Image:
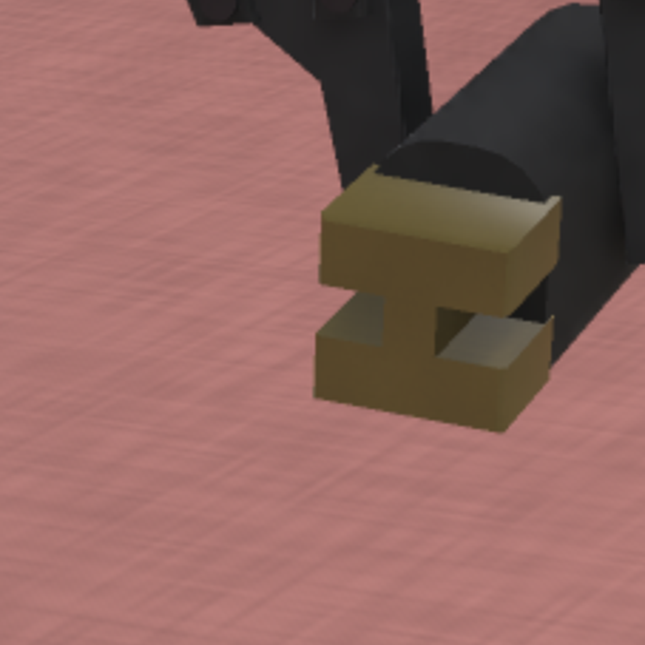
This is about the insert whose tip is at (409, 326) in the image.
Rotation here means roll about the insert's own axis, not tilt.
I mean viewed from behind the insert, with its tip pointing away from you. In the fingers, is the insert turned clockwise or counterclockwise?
Counterclockwise
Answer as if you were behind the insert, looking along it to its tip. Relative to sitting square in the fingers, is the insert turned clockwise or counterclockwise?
Counterclockwise
